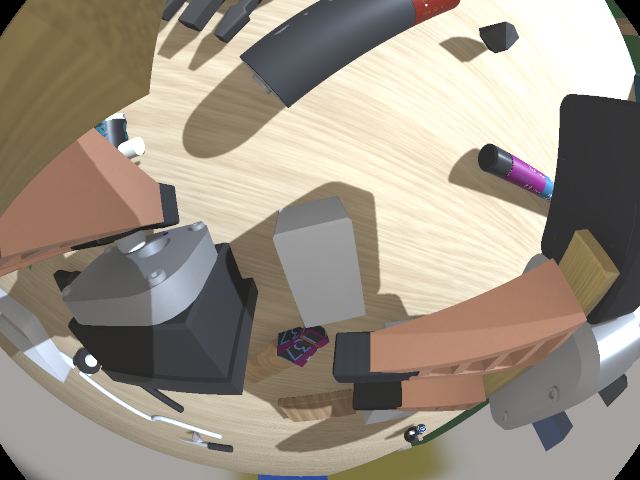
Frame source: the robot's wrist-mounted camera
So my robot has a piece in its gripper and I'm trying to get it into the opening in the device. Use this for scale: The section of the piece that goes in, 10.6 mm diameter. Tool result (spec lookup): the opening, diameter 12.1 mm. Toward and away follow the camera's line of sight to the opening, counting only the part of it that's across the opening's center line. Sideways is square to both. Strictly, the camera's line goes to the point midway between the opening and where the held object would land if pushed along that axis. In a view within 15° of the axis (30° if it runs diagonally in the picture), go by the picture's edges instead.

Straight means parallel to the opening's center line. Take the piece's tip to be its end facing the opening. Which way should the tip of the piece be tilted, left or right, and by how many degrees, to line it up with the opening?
Right, 6 degrees
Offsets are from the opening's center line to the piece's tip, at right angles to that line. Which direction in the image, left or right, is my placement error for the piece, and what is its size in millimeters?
Left, 6.1 mm
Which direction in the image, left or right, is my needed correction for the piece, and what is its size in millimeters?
Right, 6.1 mm
